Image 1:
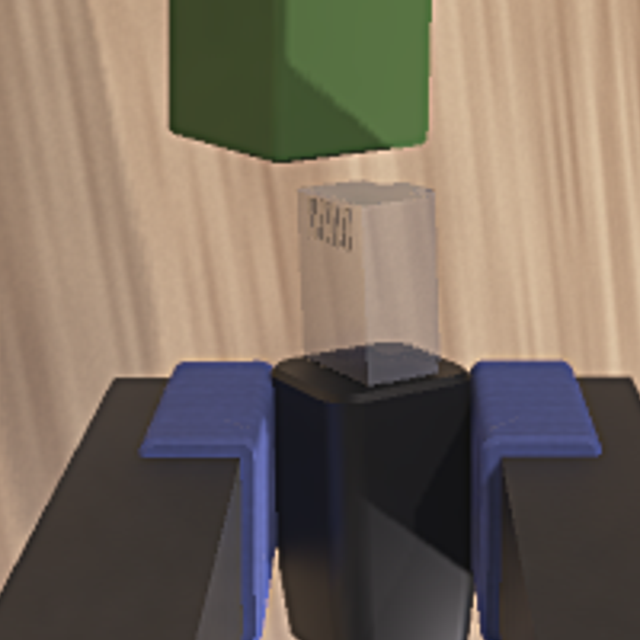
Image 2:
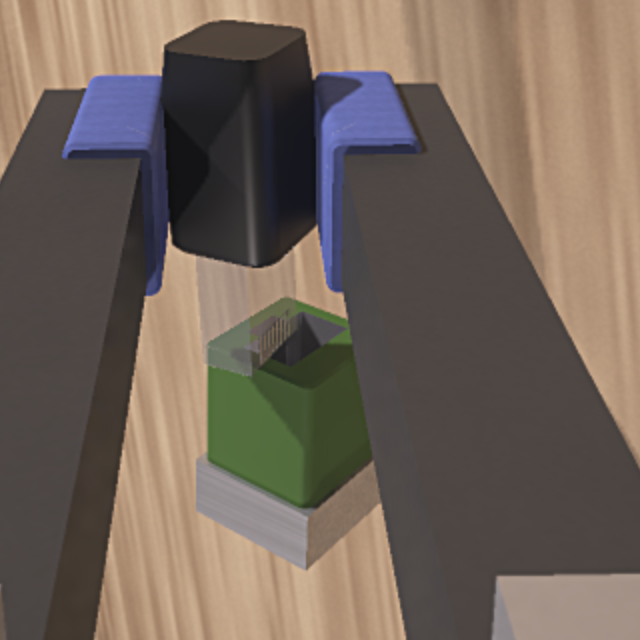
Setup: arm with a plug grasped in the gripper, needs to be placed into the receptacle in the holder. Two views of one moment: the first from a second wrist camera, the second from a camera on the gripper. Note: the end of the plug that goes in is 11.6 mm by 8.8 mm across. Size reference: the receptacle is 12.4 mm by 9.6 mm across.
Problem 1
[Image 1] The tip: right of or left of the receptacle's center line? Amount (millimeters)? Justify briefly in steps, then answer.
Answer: Tip at (363, 192), receptacle at (296, 138)
Gap along the axis ≈ 3.0 mm
Pushed straight in, it lands at (363, 157)
Its miss has a component of 67.4 px right
Scale that way ≈ 11.74 px/mm
Offset = 67.4 / 11.74 = 5.7 mm
Answer: 5.7 mm right

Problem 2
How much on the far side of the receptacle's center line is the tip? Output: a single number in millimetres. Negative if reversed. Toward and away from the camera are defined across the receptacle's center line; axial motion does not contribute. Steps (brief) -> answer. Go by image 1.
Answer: Image 1: tip at (363, 192), receptacle at (296, 138)
Image 2: tip at (251, 347), receptacle at (296, 337)
Let g be the gap along the axis, d the offset away from image 1's camera, and s the offset to the right in image 1
s ≈ 5.7 mm
In image 1 it looks 4.4 mm out along the axis: 0.98 g - 0.18 d = 4.4
In image 2 it looks -1.3 mm out along the axis: 0.87 g + 0.49 d - 0.02 s = -1.3
Solving: g = 3.1 mm, d = -7.8 mm
Answer: -7.8

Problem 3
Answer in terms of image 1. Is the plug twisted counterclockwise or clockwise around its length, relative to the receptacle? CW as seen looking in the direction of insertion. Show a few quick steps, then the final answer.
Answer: Across its tip, its midline runs from (316, 198) to (408, 186)
Matched to the receptacle, that would run from (321, 199) to (403, 185)
So it's rolled about 10° counterclockwise
Answer: Counterclockwise

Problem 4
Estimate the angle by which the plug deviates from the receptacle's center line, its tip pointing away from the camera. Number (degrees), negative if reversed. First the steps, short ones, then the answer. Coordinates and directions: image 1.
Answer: Tip at (363, 192)
30 mm back along its center line: (375, 536)
If it were straight, that would be at (355, 531)
The difference has a component of 5.5 px toward the camera
At about 4.62 px/mm, that's 5.5 / 4.62 = 1.2 mm
Its back end leans asin(1.2 / 30) = 2° that way, so its tip points away from the camera
Answer: 2

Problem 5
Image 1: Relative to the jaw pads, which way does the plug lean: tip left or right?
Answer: Left
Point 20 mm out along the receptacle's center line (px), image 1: (293, 359)
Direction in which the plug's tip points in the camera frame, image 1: [-0.03, -0.99, -0.14]
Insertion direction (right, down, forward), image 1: [0.03, -0.98, -0.17]
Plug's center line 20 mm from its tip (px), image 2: (243, 196)
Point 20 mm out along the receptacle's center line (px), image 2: (300, 192)
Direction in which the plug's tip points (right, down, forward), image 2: [0.05, 0.94, 0.34]
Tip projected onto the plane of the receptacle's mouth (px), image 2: (251, 369)
